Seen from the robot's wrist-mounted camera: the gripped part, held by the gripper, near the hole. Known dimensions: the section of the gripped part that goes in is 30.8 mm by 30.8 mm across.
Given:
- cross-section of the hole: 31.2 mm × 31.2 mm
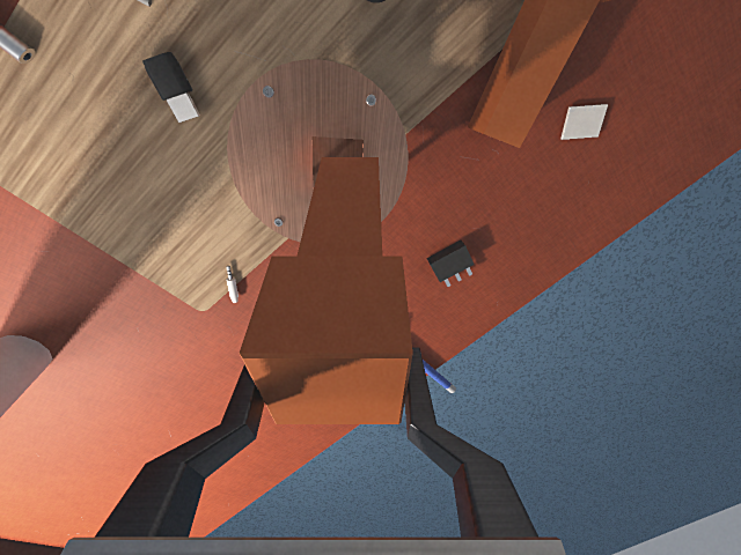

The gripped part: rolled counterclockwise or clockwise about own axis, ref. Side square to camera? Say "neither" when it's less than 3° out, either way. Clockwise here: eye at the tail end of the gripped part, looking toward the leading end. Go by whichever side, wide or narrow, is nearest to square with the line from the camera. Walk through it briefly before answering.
Across its leading end, its midline runs from [324, 183] to [378, 183]
Square to the camera, that would run from [324, 180] to [377, 186]
So it's rolled about 7° counterclockwise
=> counterclockwise
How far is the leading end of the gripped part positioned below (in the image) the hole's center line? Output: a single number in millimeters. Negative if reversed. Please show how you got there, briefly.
Leading end at [351, 183], hole at [337, 164]
Gap along the axis ≈ 25.7 mm
Pushed straight in, it lands at [348, 171]
Its miss has a component of 7.6 px down in the image
Scale that way ≈ 1.61 px/mm
Offset = 7.6 / 1.61 = 4.7 mm
=> +4.7
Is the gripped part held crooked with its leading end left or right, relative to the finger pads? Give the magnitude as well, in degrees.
0°
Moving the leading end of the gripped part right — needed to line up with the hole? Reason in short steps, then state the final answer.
Leading end at [351, 183], hole at [337, 164]
Gap along the axis ≈ 25.7 mm
Pushed straight in, it lands at [348, 171]
Its miss has a component of 10.6 px right
Scale that way ≈ 1.57 px/mm
Offset = 10.6 / 1.57 = 6.8 mm
=> no
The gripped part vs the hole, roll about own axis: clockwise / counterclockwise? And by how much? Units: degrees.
counterclockwise, 5°
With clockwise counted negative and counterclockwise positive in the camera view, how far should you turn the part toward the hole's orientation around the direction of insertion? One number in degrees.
-5°
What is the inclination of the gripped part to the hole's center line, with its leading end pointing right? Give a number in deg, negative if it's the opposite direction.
+7
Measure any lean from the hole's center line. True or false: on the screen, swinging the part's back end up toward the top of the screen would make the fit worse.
False
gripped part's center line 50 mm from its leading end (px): [346, 236]
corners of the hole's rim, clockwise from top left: [312, 136], [363, 139], [360, 189], [313, 187]
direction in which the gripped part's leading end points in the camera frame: [0.00, -0.70, 0.72]
